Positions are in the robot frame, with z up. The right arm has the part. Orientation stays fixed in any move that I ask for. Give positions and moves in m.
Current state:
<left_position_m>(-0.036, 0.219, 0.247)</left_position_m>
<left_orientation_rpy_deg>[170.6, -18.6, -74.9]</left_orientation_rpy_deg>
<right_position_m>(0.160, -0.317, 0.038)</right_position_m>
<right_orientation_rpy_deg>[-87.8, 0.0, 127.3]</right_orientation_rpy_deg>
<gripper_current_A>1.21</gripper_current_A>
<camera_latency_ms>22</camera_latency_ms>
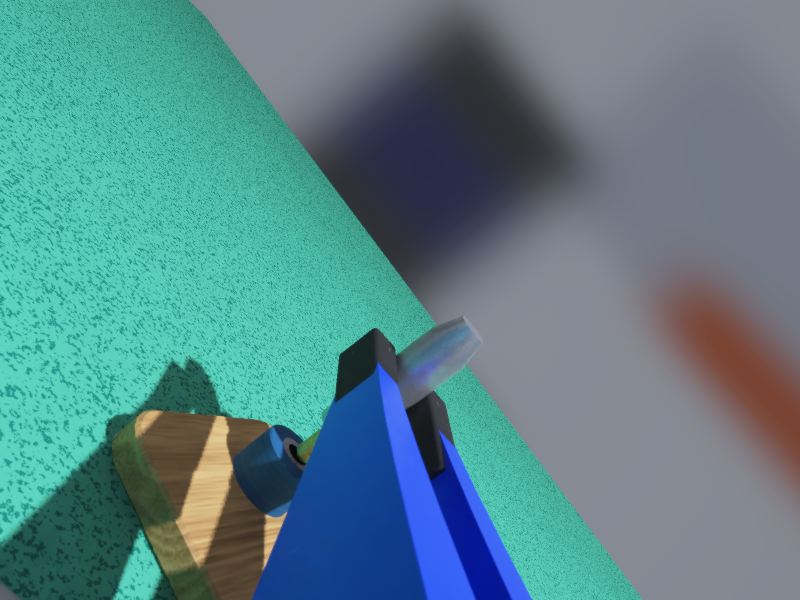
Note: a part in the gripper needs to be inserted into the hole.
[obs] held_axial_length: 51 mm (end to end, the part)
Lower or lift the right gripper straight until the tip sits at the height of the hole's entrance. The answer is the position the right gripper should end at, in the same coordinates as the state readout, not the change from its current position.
(0.160, -0.317, 0.037)
